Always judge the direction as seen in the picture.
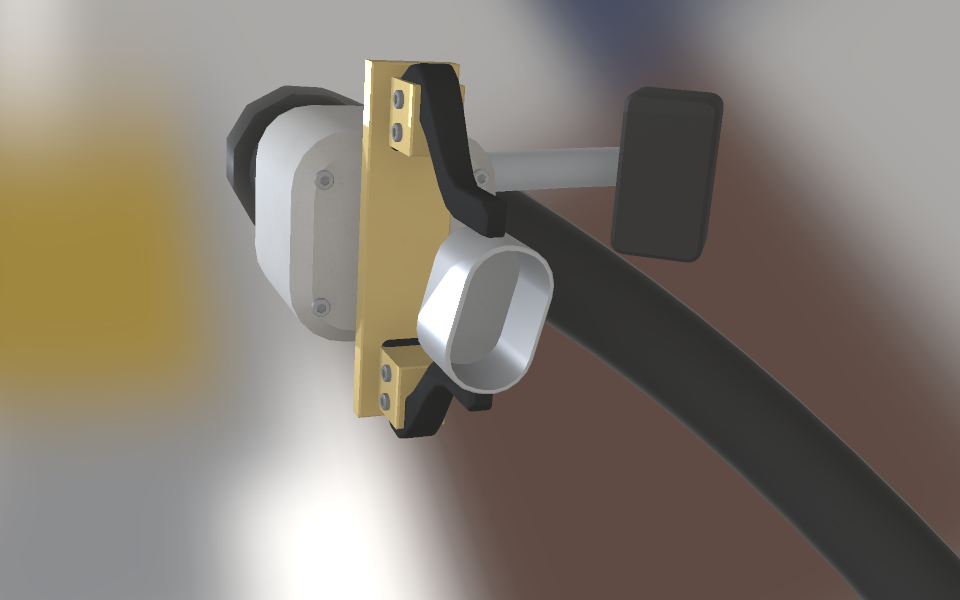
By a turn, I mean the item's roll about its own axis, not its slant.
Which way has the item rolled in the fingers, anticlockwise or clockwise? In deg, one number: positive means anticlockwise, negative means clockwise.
-13
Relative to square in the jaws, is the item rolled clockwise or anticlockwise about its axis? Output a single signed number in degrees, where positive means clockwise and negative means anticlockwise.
13
